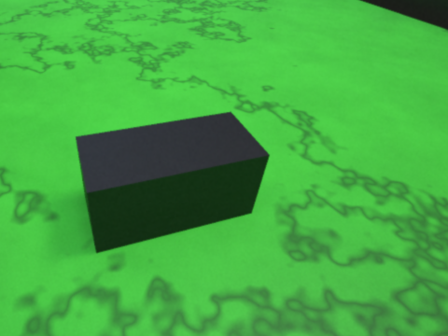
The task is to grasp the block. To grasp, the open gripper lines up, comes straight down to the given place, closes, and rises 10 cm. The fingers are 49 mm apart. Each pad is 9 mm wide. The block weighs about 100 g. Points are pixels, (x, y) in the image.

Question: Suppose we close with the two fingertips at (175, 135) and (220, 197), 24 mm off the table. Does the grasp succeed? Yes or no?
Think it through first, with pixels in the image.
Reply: Way in: clear.
The fingers overlap it by 16 mm from their tips.
Width at the pads: 36 mm
Once gripped, the pads press on it head-on.
Weight: about 100 g
Center of mass: (168, 177), 14 mm horizontally from the middle of where it's gripped
The pads can hold that.
Answer: Yes
